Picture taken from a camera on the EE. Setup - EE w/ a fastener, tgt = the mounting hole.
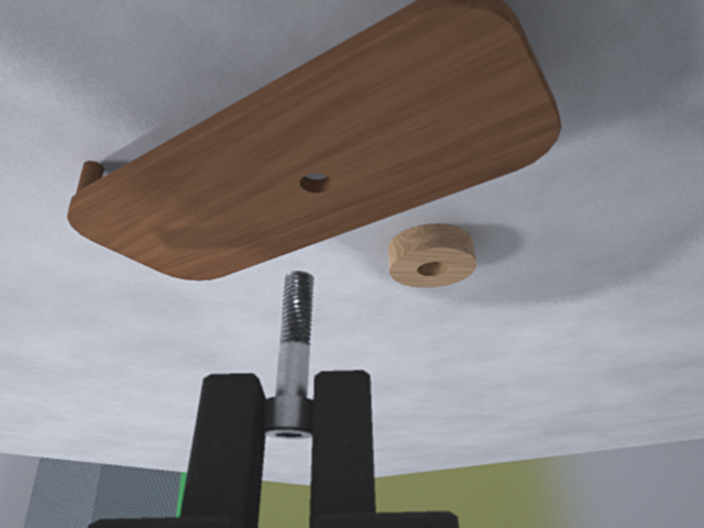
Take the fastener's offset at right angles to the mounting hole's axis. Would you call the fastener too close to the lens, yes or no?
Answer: Yes

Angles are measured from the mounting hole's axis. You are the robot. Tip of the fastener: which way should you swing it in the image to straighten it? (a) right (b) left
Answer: b

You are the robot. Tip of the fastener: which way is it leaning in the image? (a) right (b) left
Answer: a

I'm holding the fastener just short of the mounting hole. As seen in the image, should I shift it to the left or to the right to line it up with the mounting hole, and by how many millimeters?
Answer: To the right, 3 mm
